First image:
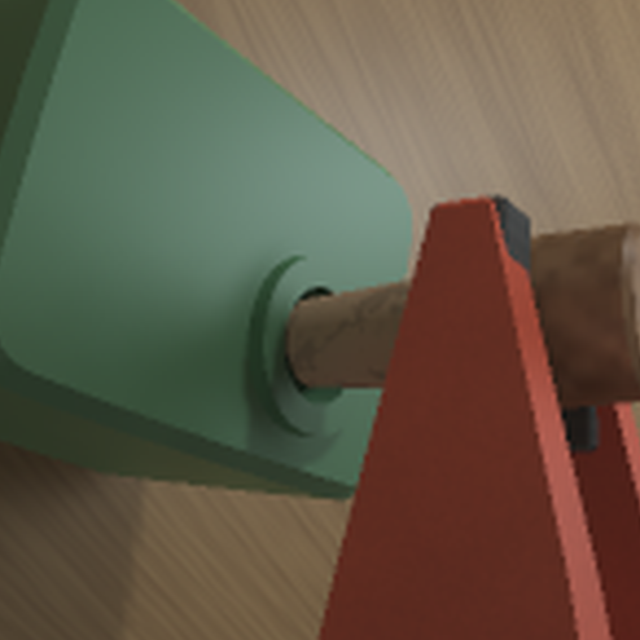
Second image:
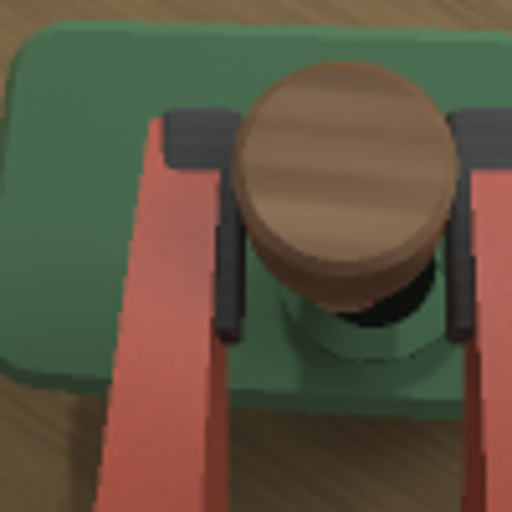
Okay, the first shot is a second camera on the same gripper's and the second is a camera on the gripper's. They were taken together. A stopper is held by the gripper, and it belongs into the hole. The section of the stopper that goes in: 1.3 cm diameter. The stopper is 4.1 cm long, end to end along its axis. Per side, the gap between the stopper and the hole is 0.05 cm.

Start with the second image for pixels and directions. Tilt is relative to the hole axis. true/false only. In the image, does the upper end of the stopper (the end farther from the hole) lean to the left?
false
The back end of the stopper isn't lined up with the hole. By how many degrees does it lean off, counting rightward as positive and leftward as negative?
+5°
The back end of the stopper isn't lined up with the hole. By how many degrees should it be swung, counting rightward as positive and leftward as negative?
-5°
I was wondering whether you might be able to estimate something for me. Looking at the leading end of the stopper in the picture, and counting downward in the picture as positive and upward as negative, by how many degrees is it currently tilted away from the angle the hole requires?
+5°
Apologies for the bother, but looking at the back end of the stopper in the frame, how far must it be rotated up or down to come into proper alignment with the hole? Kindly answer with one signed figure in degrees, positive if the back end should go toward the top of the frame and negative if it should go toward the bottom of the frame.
-5°
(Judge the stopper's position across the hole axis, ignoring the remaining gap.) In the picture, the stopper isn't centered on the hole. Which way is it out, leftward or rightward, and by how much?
Leftward, 3.2 mm
